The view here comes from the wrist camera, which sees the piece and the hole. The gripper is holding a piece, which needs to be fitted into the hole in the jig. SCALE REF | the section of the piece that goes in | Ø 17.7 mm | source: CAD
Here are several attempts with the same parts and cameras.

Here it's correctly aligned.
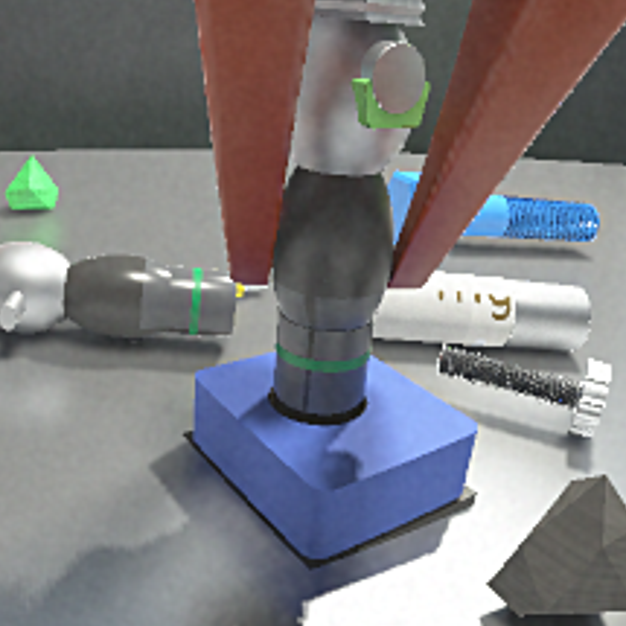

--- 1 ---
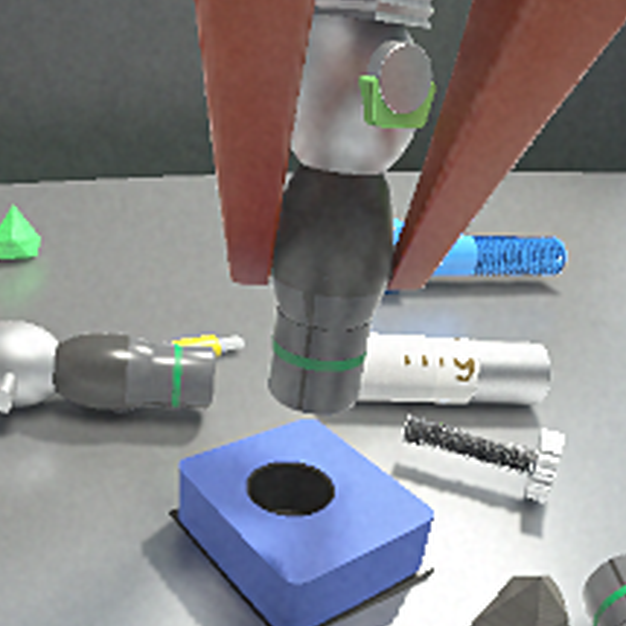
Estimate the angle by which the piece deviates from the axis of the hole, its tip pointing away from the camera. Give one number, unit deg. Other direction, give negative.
-2
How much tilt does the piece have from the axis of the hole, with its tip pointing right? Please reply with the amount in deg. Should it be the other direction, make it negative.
-2
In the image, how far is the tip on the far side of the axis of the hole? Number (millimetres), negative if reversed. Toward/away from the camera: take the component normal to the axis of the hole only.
-3.7
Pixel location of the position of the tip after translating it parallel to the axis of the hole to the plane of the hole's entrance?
[302, 499]

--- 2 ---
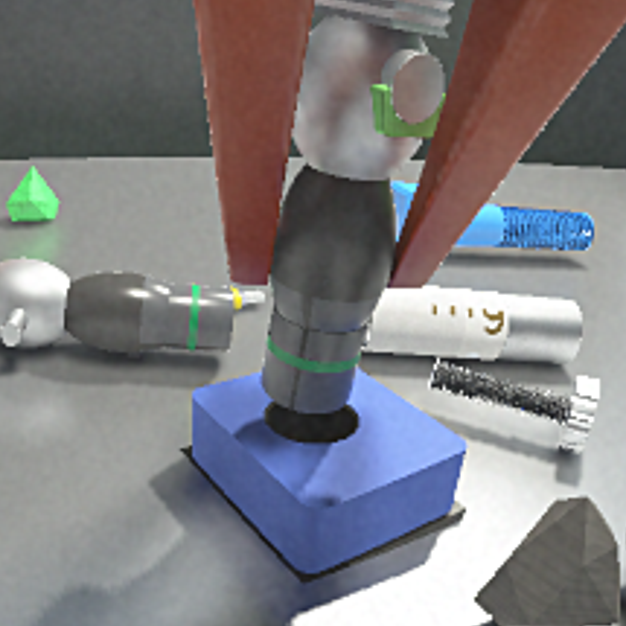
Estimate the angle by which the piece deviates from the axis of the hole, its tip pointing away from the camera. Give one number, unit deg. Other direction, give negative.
1
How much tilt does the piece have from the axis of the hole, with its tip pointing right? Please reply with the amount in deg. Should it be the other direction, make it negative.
-5
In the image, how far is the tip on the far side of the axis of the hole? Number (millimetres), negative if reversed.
-1.8
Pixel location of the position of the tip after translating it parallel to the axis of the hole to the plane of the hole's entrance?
[302, 420]

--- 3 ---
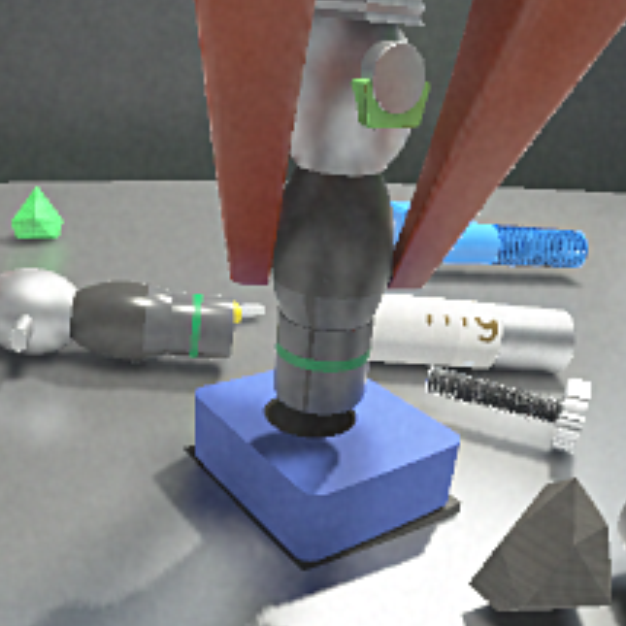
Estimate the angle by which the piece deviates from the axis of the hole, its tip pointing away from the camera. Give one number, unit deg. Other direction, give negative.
2
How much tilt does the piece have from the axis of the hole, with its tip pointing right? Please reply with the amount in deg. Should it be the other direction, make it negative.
0
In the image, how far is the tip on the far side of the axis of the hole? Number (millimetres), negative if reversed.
-7.3
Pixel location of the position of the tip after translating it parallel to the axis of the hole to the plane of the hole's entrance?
[314, 431]

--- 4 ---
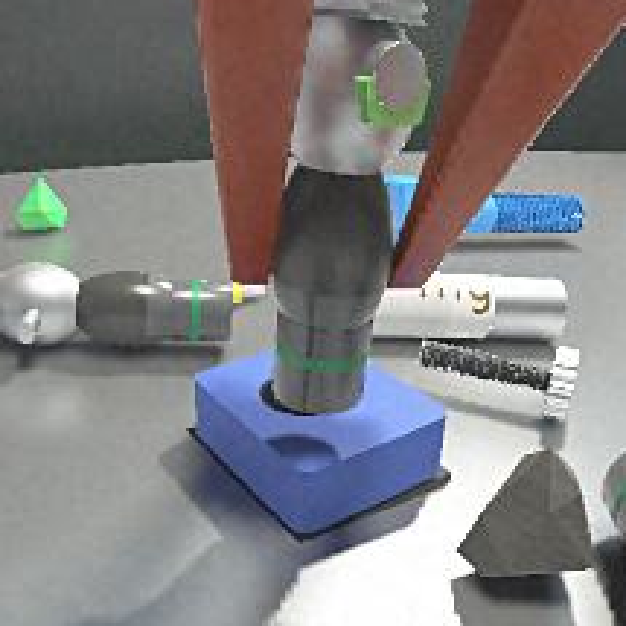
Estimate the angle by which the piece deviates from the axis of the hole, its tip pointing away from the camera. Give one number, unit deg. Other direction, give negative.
-1
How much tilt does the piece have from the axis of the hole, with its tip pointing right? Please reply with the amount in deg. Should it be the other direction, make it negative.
-4
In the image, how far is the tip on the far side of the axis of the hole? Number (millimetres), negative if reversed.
-16.2
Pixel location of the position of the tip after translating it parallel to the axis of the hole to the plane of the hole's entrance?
[315, 434]
